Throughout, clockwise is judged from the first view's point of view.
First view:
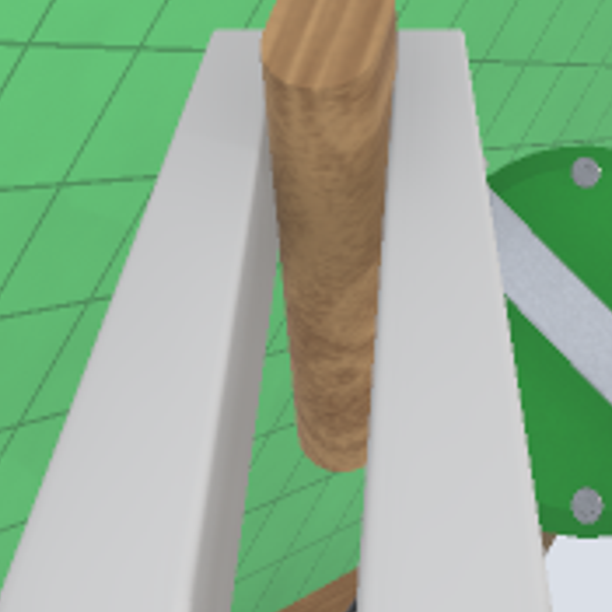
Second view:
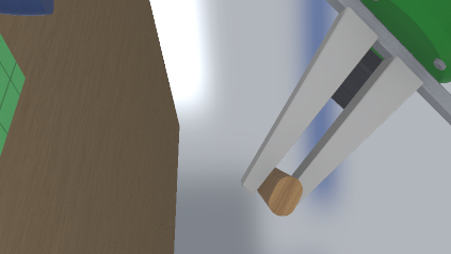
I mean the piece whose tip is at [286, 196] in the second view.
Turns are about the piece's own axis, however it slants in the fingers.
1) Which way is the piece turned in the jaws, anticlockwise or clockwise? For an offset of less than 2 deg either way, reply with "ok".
clockwise
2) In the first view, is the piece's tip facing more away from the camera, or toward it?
away
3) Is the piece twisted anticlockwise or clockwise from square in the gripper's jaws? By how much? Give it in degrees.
11 deg clockwise
